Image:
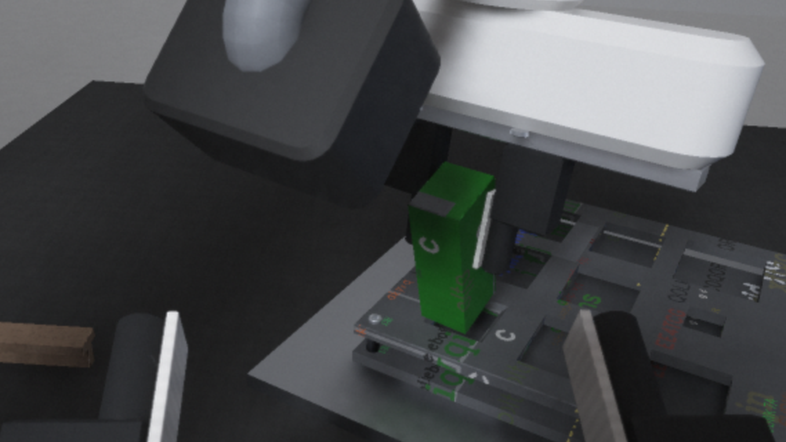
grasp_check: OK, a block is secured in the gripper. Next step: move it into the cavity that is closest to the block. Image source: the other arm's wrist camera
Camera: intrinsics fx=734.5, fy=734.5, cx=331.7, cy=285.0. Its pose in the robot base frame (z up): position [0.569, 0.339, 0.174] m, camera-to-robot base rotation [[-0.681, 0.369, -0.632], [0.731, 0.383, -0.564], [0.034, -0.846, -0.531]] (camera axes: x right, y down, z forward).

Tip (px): [458, 303]
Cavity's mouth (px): [466, 314]
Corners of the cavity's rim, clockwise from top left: [455, 292], [501, 307], [478, 338], [430, 320]
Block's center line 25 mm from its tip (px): [455, 256]
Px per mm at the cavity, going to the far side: 1.5
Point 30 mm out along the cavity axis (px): [477, 242]
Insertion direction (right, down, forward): [-0.03, 0.85, 0.53]
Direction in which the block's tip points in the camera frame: [0.17, 0.66, 0.73]
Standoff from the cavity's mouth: 7.0 mm
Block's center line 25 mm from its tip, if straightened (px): [467, 242]
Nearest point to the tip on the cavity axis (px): [469, 298]
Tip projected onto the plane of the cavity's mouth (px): [456, 319]
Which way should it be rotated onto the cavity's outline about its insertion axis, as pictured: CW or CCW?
CCW
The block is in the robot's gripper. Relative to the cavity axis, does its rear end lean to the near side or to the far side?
Near side
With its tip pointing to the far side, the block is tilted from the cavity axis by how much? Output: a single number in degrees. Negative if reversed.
18.2
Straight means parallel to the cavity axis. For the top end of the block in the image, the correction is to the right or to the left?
right
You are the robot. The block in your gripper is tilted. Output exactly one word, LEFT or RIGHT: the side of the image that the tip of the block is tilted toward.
RIGHT
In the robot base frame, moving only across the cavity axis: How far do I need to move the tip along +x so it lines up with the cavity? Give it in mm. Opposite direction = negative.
-5.9
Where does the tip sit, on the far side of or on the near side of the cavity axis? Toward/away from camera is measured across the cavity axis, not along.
Near side
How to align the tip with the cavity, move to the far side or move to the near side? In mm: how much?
Far side, 4.9 mm
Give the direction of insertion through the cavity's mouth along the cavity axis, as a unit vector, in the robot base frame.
[0.00, 0.00, -1.00]
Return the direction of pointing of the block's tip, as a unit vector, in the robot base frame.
[-0.33, -0.04, -0.94]
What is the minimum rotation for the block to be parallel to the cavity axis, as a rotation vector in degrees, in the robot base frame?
[2, -20, 0]
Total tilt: 19.7°
